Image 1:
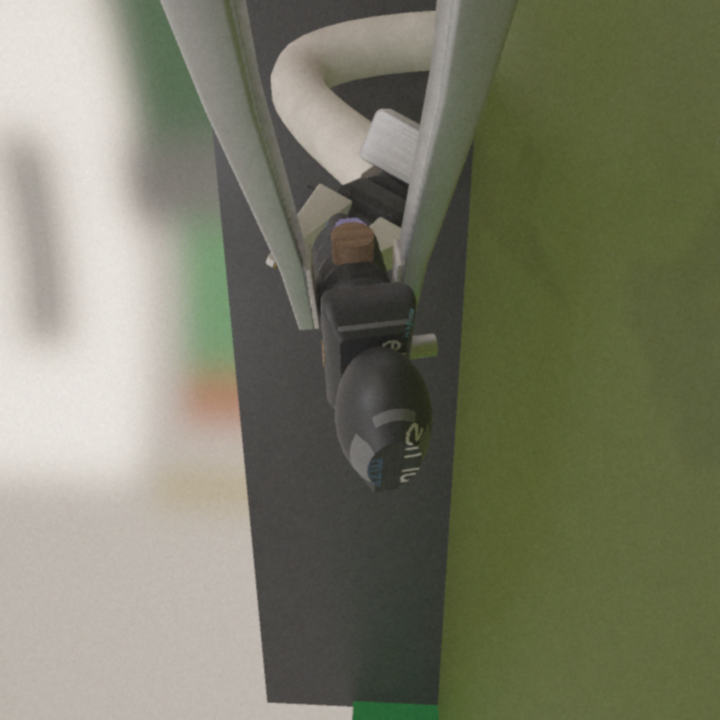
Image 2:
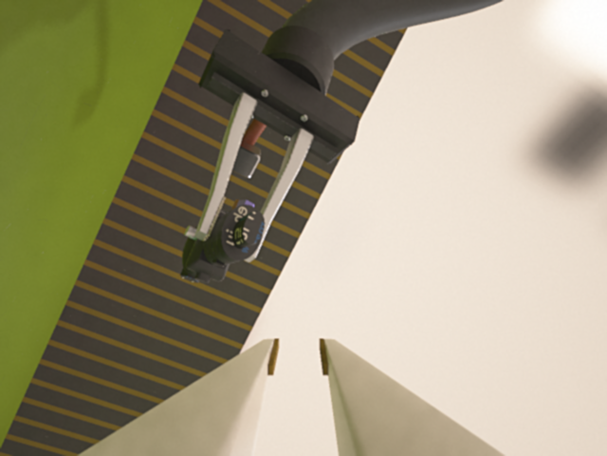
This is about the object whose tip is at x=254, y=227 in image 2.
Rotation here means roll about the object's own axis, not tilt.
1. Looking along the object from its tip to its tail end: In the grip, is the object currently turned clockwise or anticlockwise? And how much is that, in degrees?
2° anticlockwise
